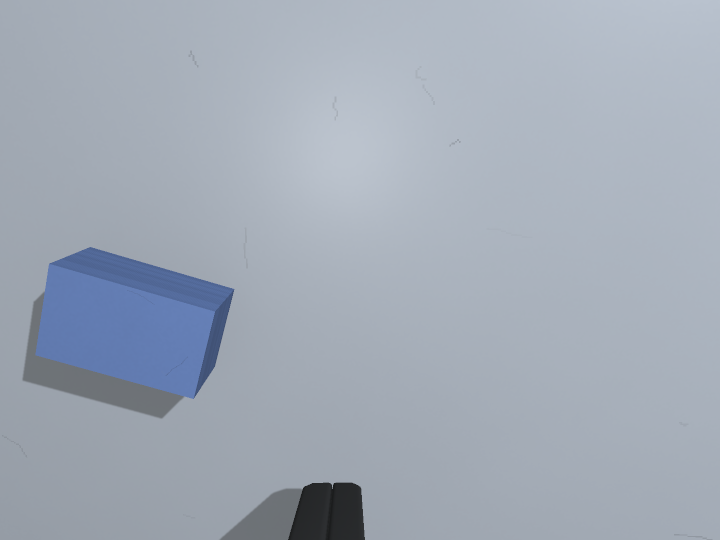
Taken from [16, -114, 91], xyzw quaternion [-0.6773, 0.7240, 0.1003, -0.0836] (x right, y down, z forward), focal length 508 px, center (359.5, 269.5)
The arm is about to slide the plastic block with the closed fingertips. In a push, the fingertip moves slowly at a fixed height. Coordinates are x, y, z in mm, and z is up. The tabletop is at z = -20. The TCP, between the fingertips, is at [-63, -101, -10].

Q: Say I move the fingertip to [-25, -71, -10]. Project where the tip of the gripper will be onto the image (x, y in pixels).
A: [178, 345]

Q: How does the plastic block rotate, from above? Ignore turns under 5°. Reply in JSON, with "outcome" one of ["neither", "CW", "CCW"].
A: {"outcome": "neither"}
